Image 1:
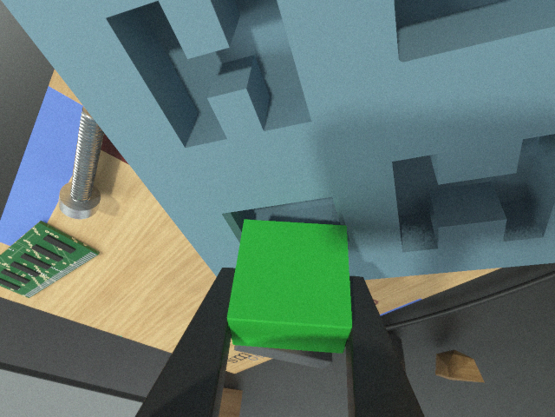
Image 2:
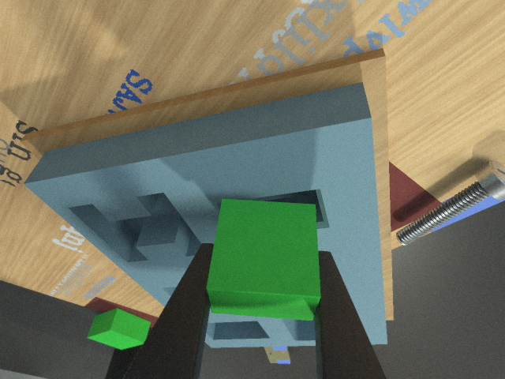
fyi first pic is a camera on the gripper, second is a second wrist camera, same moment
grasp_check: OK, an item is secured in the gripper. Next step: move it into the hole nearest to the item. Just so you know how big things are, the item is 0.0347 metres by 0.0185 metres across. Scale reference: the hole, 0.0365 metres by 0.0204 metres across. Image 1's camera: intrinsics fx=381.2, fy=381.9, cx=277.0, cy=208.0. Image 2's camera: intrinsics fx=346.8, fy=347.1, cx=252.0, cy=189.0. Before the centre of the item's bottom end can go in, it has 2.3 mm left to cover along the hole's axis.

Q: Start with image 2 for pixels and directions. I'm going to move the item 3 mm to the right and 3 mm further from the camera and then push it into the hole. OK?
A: Not yet. Roll the item 17° anticlockwise, as seen from its tail end. Then make that move, and push it straight in.
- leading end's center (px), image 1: (294, 238)
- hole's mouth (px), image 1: (287, 227)
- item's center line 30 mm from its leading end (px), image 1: (289, 316)
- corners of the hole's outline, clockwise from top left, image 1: (228, 216), (332, 201), (343, 238), (249, 250)
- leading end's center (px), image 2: (267, 215)
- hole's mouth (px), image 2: (274, 215)
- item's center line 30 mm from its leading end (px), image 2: (263, 287)
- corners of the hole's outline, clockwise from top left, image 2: (223, 206), (315, 193), (324, 225), (239, 234)
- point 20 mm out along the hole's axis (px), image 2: (272, 259)
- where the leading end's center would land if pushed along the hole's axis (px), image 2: (267, 211)
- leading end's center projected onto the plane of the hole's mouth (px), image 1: (294, 233)
